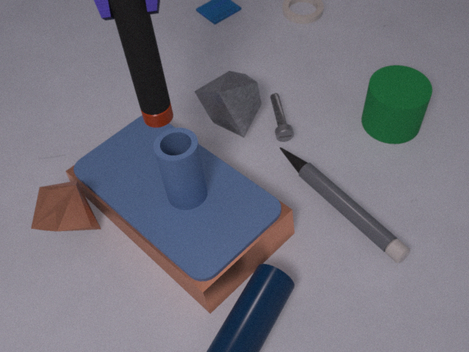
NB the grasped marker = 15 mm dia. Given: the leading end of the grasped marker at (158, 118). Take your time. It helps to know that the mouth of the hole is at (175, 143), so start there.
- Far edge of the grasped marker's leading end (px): (156, 109)
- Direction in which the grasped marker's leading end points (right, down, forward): [0.08, 0.64, 0.77]
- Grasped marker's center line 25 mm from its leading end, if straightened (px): (148, 80)
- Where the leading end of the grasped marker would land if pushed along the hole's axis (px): (161, 126)
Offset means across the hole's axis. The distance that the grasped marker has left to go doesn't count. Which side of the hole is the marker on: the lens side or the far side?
the far side
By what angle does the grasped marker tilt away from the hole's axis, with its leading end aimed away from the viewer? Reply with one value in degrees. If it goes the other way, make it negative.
0
